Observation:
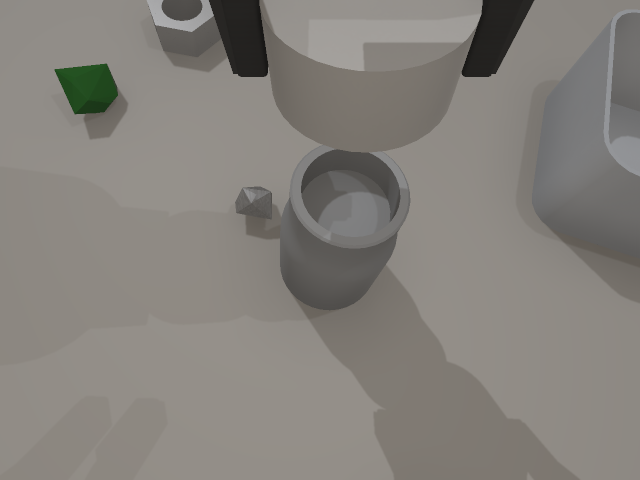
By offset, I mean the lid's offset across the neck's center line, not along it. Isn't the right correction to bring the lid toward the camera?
Yes
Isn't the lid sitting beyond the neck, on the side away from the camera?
Yes
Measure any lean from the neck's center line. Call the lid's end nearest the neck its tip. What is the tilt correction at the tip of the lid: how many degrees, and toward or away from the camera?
3° away from the camera
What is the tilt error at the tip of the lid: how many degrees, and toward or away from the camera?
3° toward the camera
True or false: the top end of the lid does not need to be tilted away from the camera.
True
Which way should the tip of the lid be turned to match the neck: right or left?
Left
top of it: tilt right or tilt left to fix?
right
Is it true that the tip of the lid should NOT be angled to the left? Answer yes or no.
no
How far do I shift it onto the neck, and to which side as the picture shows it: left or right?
6.2 mm to the right
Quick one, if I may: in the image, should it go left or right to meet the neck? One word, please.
right
